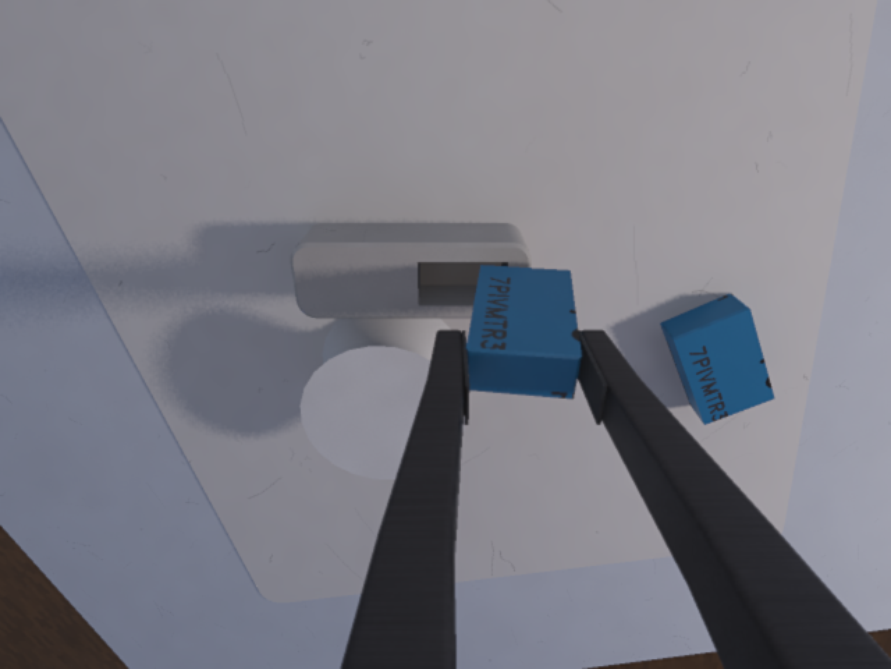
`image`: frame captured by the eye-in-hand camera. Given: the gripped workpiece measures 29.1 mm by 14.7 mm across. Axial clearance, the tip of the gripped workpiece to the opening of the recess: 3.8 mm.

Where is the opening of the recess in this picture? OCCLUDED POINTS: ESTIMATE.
(462,284)

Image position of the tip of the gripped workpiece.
(523,286)

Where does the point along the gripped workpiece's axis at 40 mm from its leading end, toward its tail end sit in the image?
(521,358)

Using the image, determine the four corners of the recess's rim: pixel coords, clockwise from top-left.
(417,262), (508,262), (505,305), (418,305)

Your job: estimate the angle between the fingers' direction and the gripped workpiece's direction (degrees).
11°

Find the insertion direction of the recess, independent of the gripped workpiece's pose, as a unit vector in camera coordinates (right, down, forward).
[0.00, -0.47, 0.88]

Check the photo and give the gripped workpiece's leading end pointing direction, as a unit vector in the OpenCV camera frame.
[0.14, -0.57, 0.81]

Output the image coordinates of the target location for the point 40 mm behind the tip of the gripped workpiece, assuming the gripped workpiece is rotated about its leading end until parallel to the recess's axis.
(543,344)

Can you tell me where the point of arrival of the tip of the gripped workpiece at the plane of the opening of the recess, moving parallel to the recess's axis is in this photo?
(522,281)

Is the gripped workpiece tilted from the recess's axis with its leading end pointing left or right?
right

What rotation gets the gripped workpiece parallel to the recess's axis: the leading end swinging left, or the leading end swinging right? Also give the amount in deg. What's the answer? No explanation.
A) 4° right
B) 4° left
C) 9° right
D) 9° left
D

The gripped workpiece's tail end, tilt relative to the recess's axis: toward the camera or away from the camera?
away
